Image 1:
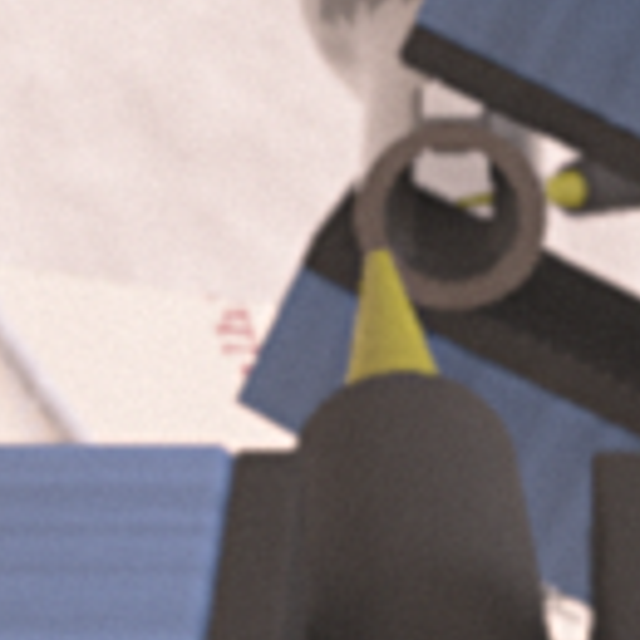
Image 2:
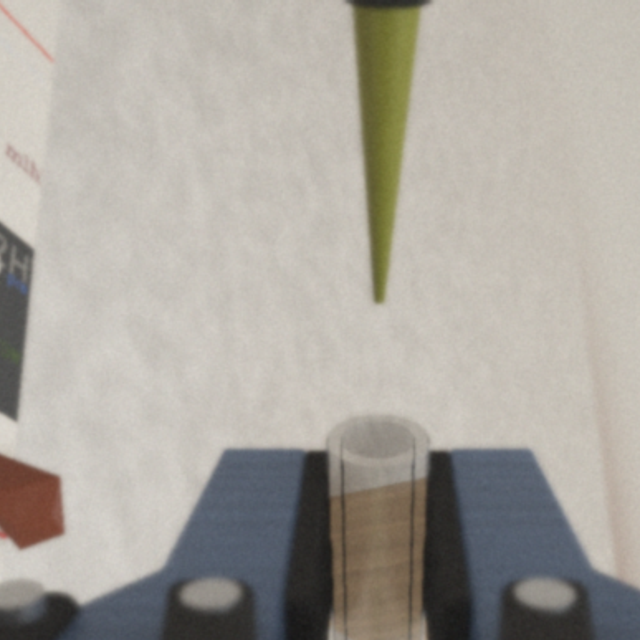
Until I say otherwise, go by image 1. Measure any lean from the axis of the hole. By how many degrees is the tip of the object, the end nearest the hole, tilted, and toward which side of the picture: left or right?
3° to the left
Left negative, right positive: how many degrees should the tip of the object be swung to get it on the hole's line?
3°
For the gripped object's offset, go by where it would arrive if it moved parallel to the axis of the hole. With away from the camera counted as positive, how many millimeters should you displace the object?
1.8 mm
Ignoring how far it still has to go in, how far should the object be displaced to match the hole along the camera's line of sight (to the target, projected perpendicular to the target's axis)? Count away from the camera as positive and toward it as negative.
+1.8 mm
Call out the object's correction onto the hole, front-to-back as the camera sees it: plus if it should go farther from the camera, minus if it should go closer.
+1.8 mm
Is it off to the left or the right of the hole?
left
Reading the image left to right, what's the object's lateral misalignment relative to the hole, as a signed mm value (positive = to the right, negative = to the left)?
-3.8 mm
